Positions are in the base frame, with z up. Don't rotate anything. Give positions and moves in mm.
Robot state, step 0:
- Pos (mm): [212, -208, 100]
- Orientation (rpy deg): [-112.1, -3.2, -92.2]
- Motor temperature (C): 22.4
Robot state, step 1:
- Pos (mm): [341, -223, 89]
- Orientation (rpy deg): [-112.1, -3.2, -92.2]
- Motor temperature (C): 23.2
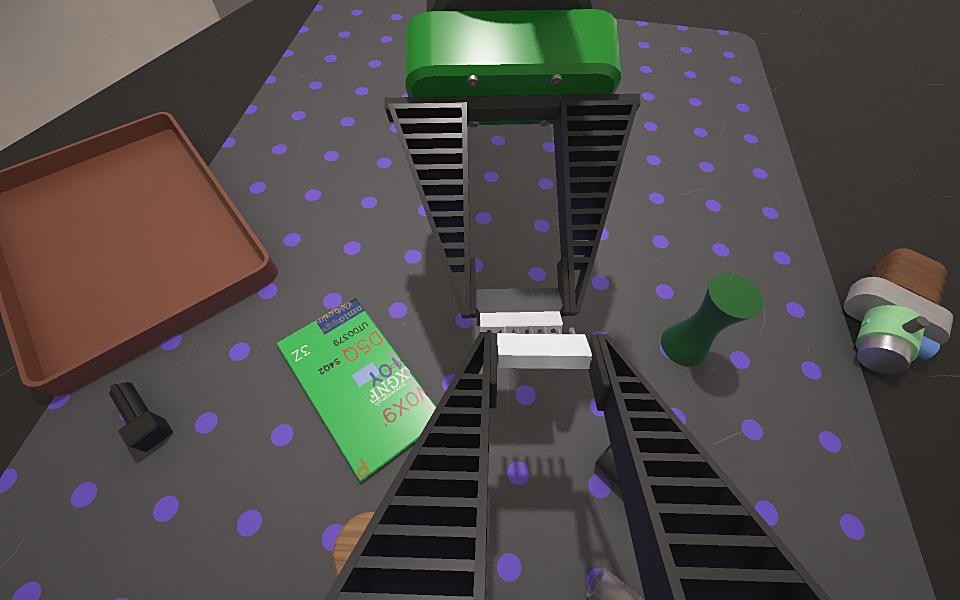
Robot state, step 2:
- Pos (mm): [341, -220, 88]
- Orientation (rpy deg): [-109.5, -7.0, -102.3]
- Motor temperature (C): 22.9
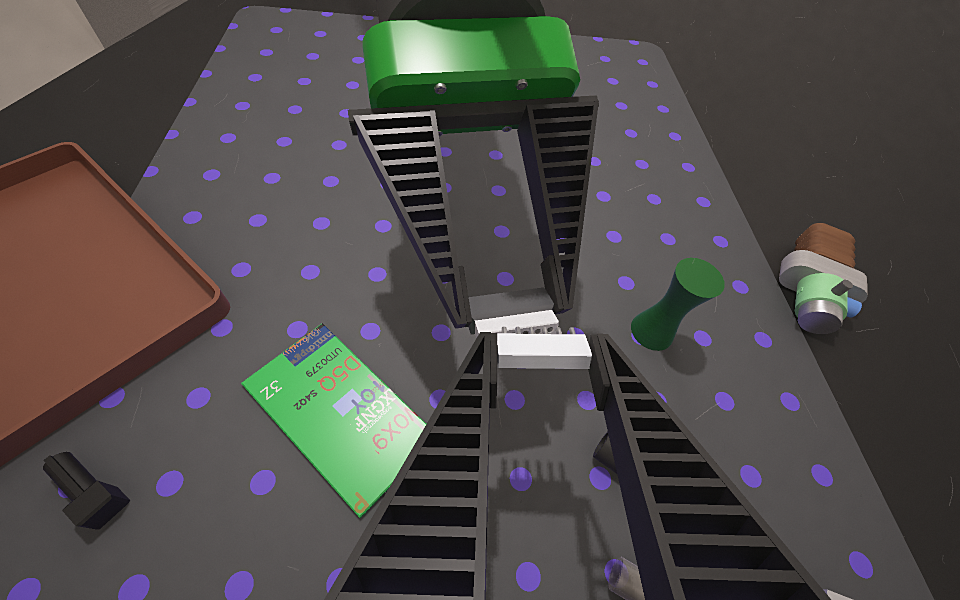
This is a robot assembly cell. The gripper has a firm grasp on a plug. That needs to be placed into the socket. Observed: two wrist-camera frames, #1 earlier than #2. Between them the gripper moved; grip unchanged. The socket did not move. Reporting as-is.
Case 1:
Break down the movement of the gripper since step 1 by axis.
[0, 3, -1]
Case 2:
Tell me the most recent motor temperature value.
22.9 C
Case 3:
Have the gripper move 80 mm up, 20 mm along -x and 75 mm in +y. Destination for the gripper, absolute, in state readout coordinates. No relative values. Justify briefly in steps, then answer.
Now at [341, -220, 88]
Move by [-20, 75, 80]
x: 341 - 20 = 321
y: -220 + 75 = -145
z: 88 + 80 = 168
=> [321, -145, 168]
